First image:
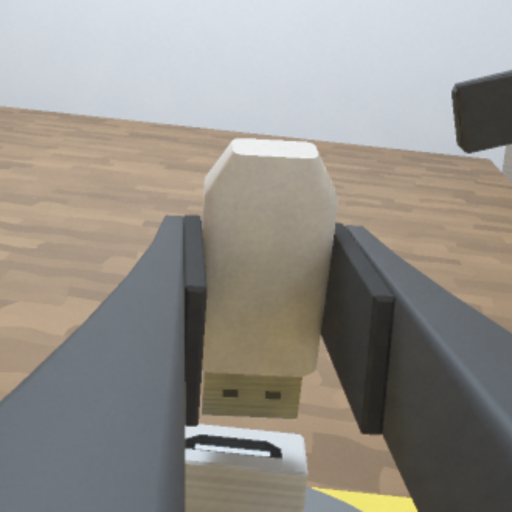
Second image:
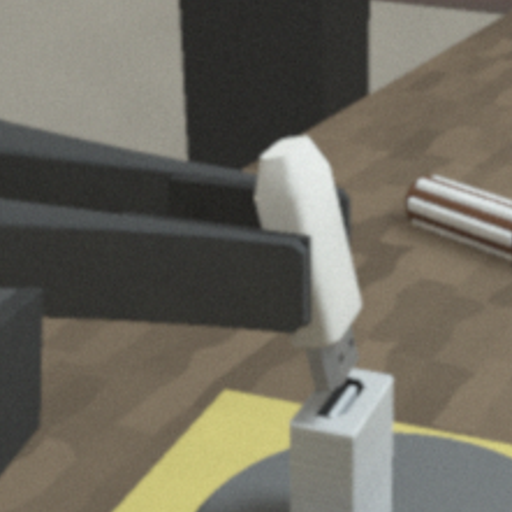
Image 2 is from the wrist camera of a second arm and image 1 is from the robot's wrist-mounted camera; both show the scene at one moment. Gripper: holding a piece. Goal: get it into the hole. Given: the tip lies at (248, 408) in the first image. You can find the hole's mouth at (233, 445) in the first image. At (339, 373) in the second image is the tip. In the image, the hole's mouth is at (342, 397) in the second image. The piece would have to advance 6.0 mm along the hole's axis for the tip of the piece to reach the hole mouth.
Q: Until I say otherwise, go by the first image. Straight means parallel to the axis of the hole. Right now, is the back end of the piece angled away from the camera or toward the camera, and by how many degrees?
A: Toward the camera, 14 degrees
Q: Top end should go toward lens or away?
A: away
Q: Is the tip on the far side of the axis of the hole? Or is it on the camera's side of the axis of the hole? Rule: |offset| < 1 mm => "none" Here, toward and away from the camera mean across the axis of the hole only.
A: none
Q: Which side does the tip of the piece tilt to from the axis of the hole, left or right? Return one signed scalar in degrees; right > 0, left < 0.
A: 0
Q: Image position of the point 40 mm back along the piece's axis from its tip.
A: (273, 161)
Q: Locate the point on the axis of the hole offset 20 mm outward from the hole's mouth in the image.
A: (245, 317)
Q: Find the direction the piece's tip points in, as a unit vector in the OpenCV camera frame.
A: [-0.07, 0.92, 0.38]
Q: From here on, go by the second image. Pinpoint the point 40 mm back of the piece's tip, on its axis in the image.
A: (287, 158)
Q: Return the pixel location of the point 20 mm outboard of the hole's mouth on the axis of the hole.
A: (342, 297)
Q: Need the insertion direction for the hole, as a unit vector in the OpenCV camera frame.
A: [-0.01, 0.93, 0.38]
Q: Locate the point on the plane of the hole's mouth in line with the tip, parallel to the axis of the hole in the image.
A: (339, 402)
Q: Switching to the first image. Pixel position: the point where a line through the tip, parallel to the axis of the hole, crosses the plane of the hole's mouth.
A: (244, 446)
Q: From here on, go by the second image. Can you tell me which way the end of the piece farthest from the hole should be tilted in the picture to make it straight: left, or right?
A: Right
